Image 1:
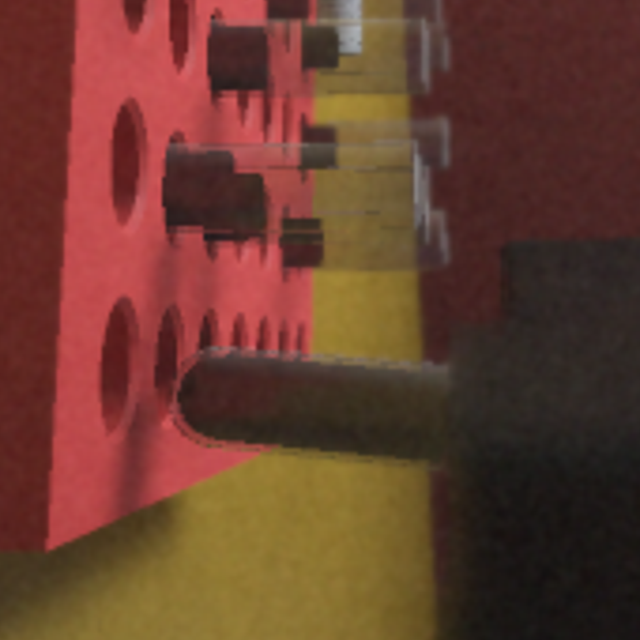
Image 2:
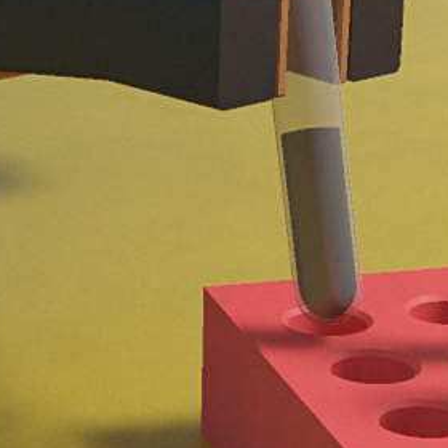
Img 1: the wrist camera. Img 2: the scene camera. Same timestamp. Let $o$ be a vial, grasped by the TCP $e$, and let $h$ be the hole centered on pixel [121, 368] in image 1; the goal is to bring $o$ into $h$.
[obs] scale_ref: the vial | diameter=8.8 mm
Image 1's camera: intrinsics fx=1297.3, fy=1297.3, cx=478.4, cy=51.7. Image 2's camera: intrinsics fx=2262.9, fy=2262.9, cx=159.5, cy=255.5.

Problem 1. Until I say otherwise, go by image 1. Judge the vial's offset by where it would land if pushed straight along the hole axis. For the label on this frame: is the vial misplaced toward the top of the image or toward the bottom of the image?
Bottom
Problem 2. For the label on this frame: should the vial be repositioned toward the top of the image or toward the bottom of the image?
Top
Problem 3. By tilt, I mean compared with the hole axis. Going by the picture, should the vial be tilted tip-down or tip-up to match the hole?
tip-down
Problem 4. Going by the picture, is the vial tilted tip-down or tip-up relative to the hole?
tip-up
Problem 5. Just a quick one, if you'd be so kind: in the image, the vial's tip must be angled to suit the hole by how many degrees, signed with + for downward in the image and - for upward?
+6°
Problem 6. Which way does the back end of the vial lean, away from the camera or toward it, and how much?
Toward the camera, 10 degrees.
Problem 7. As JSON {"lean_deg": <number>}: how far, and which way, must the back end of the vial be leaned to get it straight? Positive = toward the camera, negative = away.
{"lean_deg": -10}
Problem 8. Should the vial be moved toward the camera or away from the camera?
toward the camera
